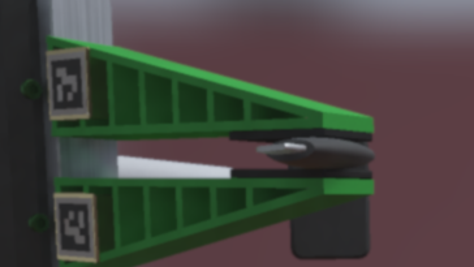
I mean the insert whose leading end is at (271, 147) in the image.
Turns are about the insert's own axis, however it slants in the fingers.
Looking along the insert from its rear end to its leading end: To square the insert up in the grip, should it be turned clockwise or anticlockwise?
Anticlockwise
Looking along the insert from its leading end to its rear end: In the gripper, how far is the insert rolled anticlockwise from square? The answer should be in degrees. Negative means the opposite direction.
6
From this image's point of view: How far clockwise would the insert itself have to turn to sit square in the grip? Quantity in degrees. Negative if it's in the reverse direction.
6
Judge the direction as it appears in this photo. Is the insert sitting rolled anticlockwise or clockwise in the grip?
Anticlockwise
